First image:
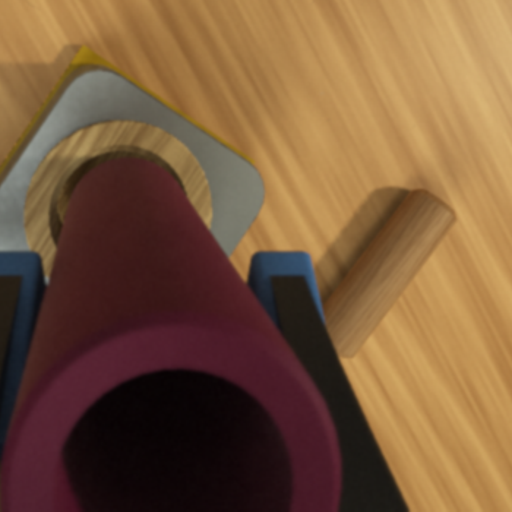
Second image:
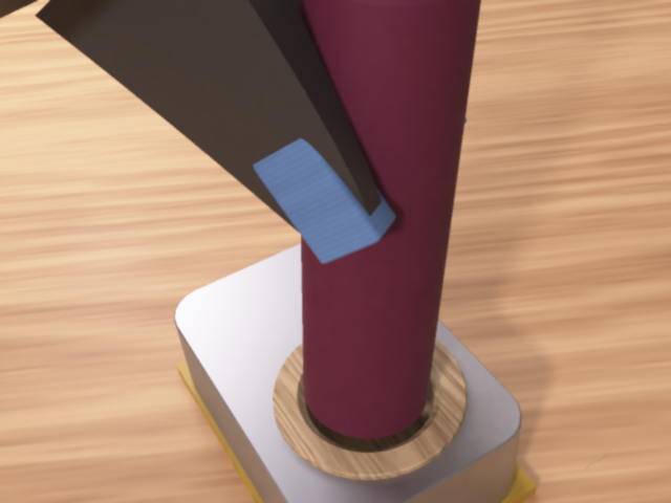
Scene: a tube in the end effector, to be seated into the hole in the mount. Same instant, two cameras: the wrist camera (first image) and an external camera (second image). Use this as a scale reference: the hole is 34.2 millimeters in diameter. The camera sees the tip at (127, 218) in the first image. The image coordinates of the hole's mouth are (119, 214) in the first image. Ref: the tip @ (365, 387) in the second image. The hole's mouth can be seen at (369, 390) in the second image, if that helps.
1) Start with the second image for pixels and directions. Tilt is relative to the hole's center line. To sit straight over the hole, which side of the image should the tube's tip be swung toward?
Right
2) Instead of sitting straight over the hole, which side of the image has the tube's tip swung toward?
Left
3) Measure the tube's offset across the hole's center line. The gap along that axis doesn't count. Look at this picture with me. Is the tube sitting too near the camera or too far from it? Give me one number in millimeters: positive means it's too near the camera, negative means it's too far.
+1.6 mm
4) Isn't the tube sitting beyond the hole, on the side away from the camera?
No
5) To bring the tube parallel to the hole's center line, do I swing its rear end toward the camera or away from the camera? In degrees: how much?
toward, 2°
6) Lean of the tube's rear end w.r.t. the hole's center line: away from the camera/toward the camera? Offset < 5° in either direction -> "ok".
ok
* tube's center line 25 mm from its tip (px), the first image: (132, 242)
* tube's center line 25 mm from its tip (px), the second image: (369, 319)
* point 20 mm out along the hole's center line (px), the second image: (365, 340)
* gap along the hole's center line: 3.5 mm
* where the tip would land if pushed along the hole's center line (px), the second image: (366, 395)
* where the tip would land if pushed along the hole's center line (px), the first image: (126, 214)
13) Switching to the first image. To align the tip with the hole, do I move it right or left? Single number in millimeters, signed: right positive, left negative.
-1.7
